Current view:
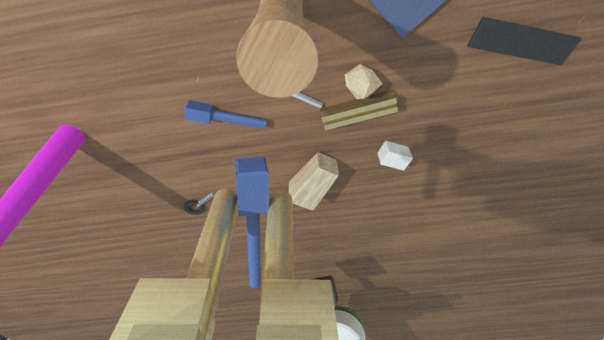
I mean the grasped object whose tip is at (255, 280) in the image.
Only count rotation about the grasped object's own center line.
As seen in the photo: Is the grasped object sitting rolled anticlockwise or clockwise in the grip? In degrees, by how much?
anticlockwise, 10°
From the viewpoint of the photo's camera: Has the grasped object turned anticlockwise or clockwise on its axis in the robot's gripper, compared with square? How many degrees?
anticlockwise, 10°
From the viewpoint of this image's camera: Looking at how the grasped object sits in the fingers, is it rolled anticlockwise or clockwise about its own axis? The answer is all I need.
anticlockwise
